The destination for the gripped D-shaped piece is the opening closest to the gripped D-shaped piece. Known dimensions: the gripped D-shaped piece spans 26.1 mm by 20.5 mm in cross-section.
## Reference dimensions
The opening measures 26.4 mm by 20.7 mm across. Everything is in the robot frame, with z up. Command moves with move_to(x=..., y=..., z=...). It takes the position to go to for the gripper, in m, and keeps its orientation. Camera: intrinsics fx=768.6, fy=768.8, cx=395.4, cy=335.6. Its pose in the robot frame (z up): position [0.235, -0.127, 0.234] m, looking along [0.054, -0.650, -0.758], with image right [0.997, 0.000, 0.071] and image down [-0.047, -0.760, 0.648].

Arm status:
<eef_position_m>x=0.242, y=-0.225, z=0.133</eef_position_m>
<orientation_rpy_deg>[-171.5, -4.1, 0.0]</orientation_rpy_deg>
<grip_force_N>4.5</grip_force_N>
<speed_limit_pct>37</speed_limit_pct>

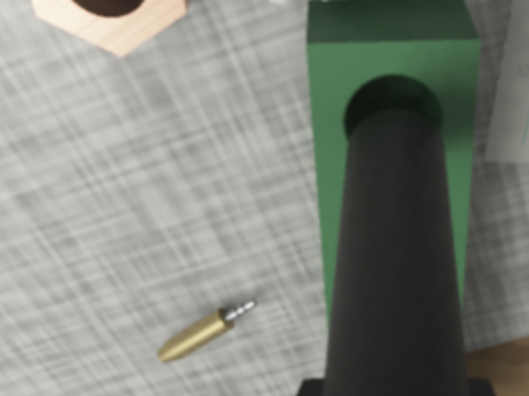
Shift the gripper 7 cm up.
move_to(x=0.242, y=-0.225, z=0.203)
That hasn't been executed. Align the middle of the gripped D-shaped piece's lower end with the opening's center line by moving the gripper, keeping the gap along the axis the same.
move_to(x=0.242, y=-0.221, z=0.133)
